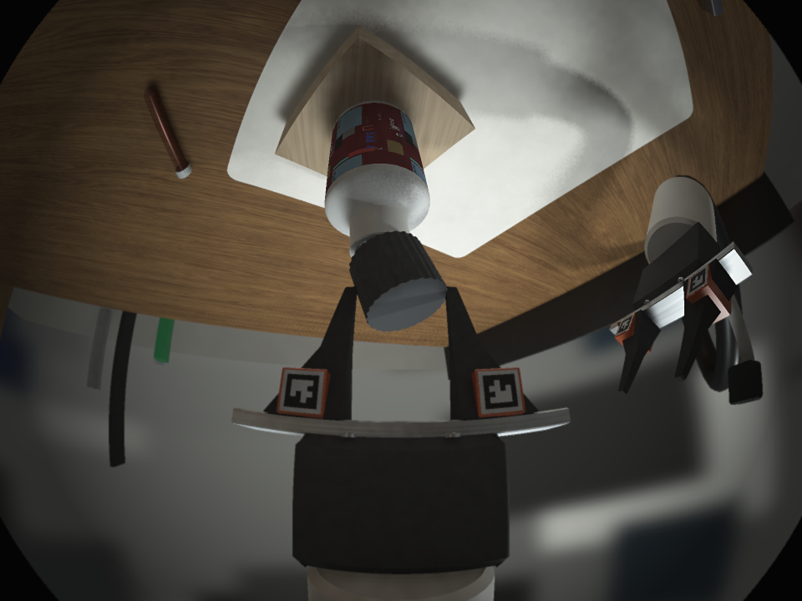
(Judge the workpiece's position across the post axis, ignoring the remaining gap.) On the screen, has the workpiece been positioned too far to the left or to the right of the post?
It has been positioned too far to the right.

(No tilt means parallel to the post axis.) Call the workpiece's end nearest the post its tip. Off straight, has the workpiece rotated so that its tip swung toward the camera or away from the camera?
Away from the camera

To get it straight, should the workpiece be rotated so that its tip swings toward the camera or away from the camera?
Toward the camera

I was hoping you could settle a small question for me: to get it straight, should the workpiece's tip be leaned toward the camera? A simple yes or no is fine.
Yes

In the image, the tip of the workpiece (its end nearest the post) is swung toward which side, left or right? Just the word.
left

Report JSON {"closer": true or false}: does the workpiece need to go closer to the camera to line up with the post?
{"closer": false}

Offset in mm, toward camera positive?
4 mm
